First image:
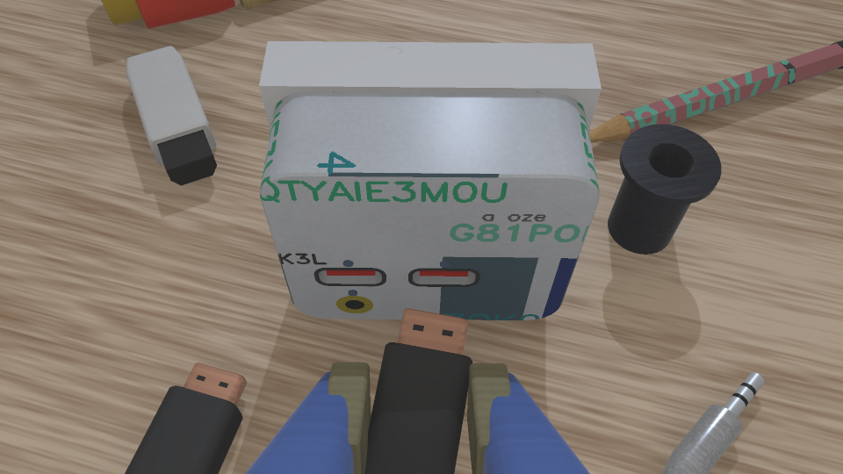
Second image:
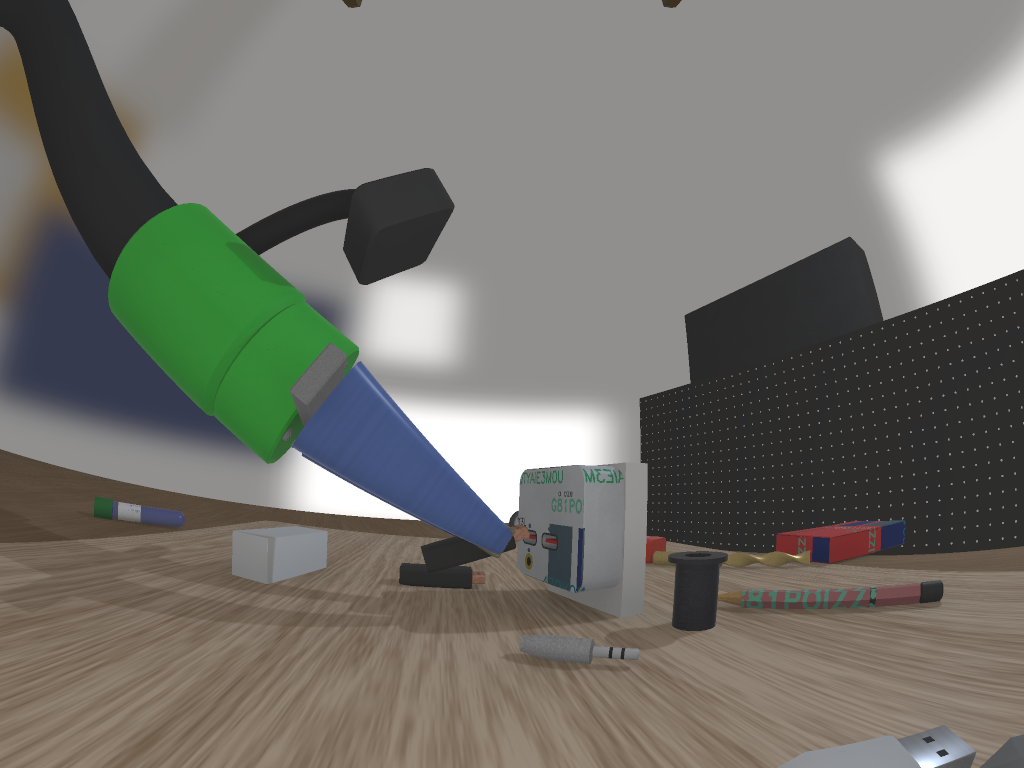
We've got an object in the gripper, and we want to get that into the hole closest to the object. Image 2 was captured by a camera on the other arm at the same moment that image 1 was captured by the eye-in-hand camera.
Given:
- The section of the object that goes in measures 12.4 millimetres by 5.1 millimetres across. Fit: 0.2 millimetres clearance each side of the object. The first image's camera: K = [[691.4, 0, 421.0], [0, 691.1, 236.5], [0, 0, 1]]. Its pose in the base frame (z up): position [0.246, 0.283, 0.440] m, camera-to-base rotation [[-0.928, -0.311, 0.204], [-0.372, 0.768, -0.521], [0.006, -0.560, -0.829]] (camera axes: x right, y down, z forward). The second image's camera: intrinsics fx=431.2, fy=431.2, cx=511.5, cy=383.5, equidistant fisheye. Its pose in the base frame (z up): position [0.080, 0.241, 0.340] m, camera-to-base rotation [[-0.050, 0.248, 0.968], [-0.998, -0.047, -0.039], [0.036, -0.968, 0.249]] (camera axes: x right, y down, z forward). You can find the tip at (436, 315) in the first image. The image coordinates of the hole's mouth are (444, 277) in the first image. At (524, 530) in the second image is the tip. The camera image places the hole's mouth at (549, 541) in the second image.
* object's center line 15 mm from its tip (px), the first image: (421, 395)
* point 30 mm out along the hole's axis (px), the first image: (446, 421)
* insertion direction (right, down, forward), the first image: [0.01, -0.83, 0.56]
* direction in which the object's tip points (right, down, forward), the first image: [0.18, -0.95, 0.27]
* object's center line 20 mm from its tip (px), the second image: (480, 544)
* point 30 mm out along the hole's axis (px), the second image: (484, 542)
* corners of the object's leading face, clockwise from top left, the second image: (519, 523), (527, 526), (530, 538), (522, 534)
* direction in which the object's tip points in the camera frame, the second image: [0.94, -0.21, 0.29]
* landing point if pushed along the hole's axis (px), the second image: (547, 530)
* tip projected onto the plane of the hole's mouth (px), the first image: (435, 264)

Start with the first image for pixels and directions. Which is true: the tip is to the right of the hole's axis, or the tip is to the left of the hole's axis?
left

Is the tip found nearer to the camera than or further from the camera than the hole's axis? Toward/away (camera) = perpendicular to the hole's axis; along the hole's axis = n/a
nearer

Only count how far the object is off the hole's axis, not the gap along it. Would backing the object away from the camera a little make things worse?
No

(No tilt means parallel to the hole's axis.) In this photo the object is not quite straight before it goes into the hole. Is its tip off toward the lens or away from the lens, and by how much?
Toward the lens, 17.8°

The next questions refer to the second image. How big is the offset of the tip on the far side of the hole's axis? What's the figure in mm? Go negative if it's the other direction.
1

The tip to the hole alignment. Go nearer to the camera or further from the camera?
nearer
